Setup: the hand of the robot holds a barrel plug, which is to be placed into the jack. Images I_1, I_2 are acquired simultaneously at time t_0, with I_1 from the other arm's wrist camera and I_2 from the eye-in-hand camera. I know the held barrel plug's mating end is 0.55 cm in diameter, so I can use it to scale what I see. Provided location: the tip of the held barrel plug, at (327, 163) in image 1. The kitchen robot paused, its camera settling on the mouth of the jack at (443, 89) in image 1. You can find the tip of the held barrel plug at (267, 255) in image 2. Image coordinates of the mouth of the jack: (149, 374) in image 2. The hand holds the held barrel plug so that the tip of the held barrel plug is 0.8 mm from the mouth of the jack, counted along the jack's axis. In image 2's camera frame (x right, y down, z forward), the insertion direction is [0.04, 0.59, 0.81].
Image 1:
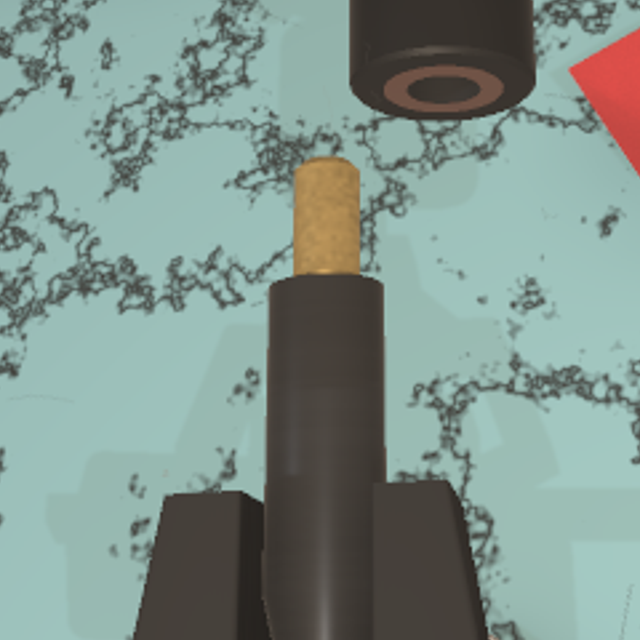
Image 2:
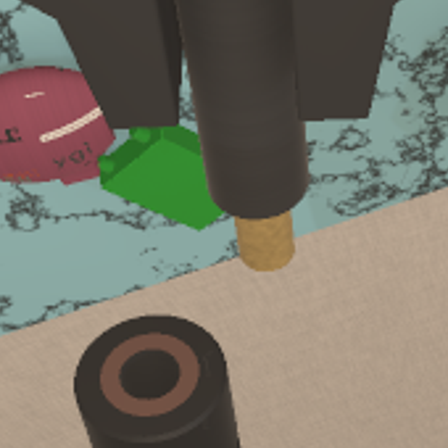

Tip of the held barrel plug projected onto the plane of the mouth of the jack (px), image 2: (268, 260)
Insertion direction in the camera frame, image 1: [-0.05, -0.93, 0.37]
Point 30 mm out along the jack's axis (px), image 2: (94, 155)
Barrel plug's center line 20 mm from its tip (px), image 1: (326, 396)
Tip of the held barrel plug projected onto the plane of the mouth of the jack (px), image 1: (327, 154)
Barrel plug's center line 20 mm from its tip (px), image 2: (249, 111)
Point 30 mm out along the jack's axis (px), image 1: (452, 487)
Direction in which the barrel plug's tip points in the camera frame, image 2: [0.05, 0.59, 0.81]
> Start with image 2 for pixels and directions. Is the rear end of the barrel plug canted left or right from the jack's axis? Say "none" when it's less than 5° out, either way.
none
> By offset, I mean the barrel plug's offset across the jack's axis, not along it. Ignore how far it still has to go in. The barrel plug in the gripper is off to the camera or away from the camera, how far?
Away from the camera, 11.0 mm.
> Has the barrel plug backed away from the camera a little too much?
Yes
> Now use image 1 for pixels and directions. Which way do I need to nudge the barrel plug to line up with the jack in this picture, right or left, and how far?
Right, 9.5 mm
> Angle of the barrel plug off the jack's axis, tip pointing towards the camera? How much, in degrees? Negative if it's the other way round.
0
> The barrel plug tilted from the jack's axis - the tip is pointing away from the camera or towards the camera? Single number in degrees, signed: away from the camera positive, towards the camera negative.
0
